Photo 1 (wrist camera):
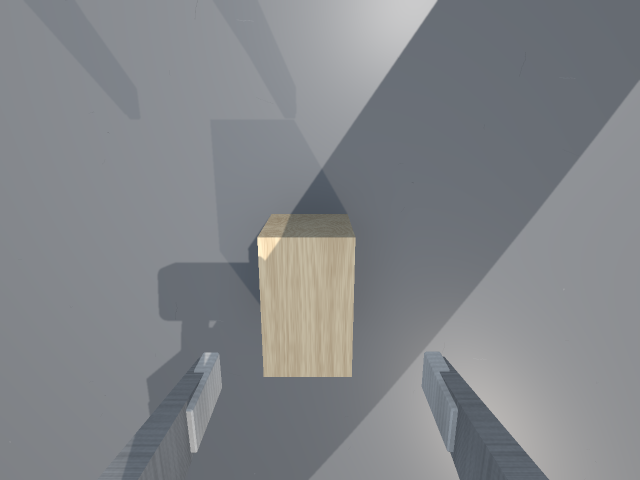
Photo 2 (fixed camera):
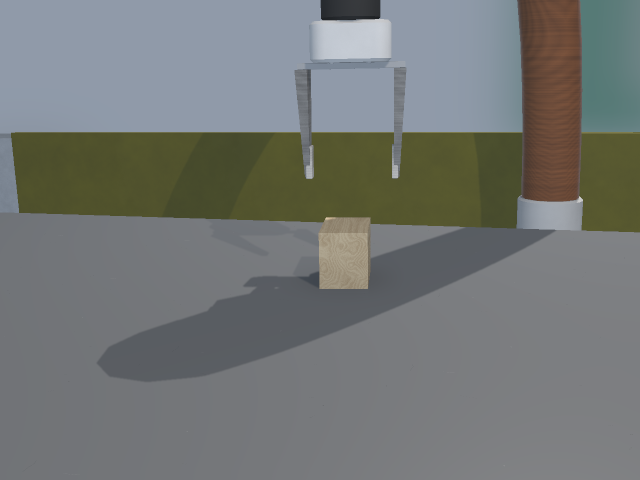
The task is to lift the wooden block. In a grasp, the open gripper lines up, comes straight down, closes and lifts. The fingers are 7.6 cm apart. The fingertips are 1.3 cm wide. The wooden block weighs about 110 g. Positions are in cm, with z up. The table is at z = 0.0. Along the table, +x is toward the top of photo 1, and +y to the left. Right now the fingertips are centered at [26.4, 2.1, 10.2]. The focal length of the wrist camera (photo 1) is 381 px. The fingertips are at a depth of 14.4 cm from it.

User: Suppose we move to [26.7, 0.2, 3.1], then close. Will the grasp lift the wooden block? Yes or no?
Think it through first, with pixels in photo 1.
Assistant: Open fingertips: [287, 290] and [424, 289]
Their height above the table: 3.1 cm
Way in: a finger hits the wooden block at [282, 294].
Answer: No

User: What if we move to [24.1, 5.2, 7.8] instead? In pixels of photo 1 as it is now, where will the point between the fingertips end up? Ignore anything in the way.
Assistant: [254, 383]
